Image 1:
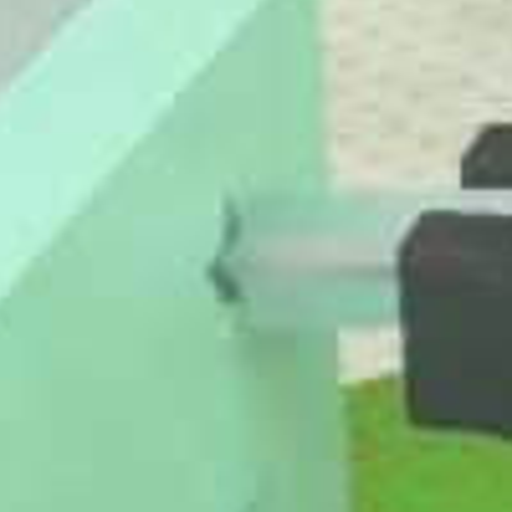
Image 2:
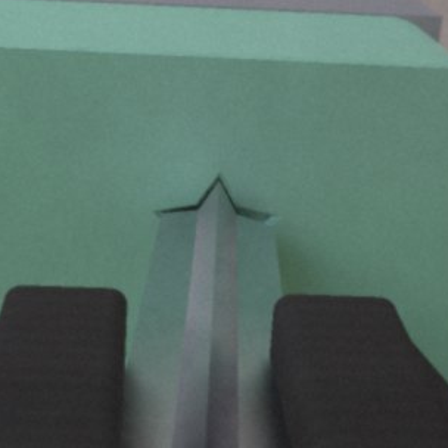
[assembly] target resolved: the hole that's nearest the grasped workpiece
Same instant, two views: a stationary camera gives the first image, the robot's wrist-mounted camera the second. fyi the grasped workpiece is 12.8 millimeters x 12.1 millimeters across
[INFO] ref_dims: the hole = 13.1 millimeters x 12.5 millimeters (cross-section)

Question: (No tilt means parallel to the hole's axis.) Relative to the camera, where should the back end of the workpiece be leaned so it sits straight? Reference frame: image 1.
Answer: Away from the camera

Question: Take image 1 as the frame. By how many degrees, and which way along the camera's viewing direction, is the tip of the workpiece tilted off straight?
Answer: 11° away from the camera

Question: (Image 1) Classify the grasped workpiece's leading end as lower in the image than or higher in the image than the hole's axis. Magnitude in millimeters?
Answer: Higher, 1 mm

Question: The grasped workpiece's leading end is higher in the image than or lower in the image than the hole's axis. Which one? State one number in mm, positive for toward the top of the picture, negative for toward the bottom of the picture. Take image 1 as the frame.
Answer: 1

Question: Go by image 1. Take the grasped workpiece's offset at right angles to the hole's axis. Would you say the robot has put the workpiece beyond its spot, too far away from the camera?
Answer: No

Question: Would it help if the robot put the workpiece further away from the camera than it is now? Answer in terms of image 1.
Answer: Yes

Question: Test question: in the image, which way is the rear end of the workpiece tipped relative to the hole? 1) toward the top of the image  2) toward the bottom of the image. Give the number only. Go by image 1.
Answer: 1

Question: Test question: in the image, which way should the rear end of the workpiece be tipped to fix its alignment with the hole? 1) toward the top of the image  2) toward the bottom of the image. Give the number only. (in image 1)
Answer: 2

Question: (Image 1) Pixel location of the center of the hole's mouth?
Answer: (232, 266)

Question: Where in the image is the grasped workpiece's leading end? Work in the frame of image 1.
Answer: (253, 258)

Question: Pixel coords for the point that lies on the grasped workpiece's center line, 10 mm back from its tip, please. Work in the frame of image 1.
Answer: (349, 258)

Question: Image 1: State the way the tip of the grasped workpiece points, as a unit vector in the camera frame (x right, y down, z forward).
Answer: [-0.83, 0.04, 0.56]

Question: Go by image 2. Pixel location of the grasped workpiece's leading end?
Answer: (216, 237)

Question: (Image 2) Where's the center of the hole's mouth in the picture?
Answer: (216, 232)

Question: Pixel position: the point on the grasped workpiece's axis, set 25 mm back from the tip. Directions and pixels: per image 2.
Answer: (206, 425)

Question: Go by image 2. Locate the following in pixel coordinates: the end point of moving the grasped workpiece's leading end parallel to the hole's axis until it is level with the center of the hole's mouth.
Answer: (214, 224)

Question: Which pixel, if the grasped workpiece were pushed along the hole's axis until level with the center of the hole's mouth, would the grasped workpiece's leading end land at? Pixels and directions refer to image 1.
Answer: (231, 257)
